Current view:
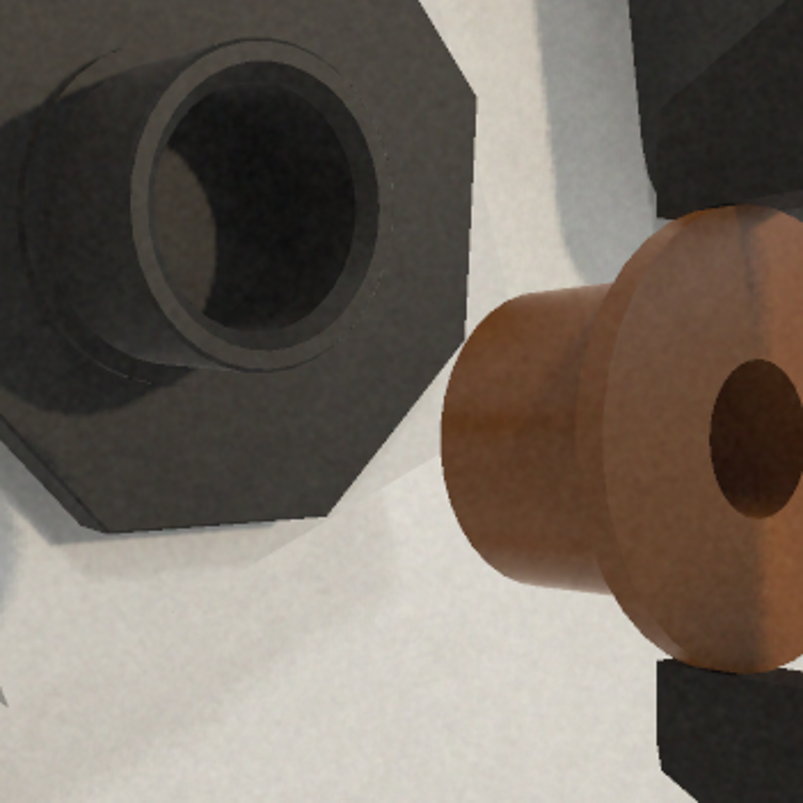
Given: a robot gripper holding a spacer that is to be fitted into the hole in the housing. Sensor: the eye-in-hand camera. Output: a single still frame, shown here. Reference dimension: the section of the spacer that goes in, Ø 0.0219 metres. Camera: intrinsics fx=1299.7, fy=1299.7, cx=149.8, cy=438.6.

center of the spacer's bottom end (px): (548, 439)
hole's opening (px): (269, 207)
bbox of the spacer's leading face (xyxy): [440, 291, 644, 585]
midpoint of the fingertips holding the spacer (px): (674, 439)
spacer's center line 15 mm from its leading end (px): (731, 439)
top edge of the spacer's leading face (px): (545, 291)
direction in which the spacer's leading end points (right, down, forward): [-0.52, 0.00, 0.85]
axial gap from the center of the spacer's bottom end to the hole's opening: 28.8 mm
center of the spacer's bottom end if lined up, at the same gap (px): (512, 187)
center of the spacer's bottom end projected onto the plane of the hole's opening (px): (308, 407)
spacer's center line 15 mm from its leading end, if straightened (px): (729, 462)

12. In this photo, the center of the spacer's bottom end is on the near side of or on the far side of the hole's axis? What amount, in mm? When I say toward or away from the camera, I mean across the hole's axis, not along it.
far side, 5.2 mm

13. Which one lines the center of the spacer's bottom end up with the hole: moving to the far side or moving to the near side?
near side

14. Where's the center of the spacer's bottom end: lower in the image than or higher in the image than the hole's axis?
lower

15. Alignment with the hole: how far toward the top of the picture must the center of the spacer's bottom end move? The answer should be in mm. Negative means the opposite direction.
+18.0

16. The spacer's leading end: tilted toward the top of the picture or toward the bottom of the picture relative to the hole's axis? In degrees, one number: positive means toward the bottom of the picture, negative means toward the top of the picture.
+6

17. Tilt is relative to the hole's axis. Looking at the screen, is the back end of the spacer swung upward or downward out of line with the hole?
upward

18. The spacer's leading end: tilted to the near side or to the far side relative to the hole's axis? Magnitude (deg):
0 degrees
